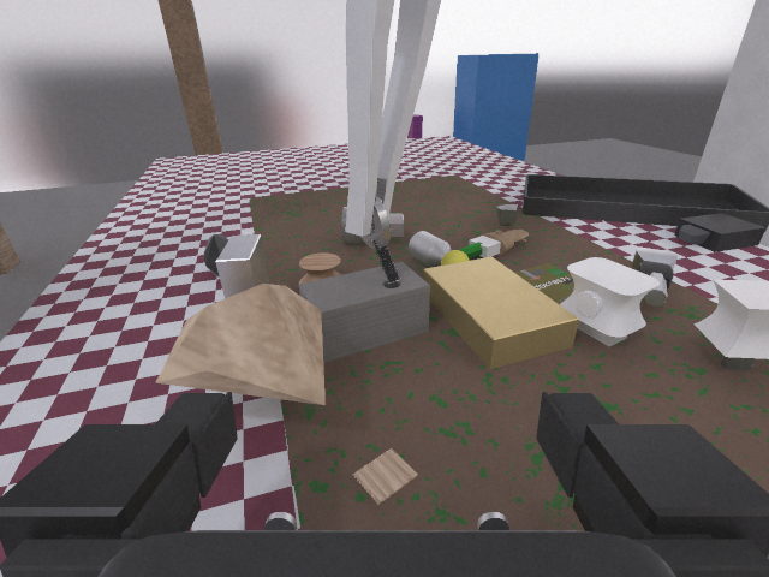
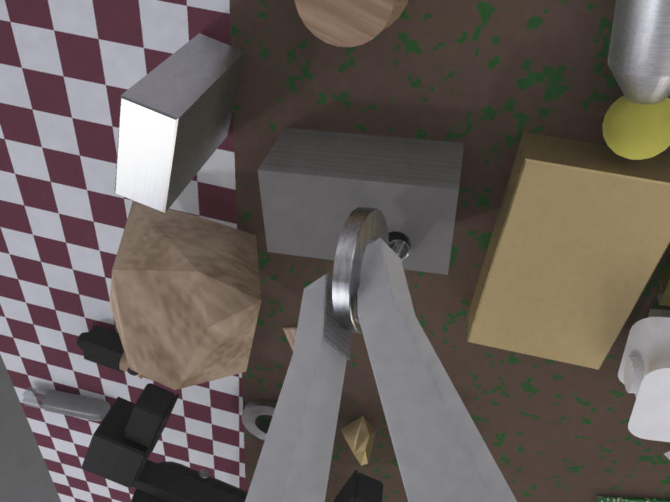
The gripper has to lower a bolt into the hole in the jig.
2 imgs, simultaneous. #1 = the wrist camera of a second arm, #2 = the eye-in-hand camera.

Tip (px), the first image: (394, 281)
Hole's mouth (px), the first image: (391, 284)
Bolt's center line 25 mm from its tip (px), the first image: (378, 239)
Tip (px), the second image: (398, 250)
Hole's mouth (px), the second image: (396, 243)
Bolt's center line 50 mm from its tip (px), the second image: (347, 278)
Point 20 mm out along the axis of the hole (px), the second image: (387, 281)
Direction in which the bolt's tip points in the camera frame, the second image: [0.37, -0.15, 0.92]
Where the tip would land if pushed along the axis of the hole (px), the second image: (399, 247)
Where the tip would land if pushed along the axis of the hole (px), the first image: (394, 284)

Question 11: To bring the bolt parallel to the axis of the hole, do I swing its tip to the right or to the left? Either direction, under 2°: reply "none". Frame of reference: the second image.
Left

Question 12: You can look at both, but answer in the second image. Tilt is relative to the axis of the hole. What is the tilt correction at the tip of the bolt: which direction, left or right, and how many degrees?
Left, 13°

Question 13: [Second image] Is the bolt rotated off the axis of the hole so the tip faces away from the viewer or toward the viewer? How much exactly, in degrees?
Away, 27°

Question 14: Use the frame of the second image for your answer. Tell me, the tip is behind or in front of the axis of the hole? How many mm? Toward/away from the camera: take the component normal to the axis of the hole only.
Behind, 1.3 mm

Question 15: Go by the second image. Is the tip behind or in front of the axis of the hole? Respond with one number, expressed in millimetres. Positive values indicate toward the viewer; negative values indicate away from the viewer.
-1.3

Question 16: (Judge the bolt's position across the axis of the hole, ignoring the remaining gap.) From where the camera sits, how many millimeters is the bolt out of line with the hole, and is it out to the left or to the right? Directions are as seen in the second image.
1.4 mm, to the right

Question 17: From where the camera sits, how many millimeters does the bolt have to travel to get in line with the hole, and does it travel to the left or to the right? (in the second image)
1.4 mm, to the left

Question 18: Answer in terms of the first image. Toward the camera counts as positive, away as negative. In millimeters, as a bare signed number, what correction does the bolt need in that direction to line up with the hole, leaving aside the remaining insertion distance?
-0.8

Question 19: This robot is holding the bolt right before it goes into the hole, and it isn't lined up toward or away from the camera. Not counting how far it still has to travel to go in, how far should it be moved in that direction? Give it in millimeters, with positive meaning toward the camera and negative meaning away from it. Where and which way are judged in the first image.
-0.8 mm
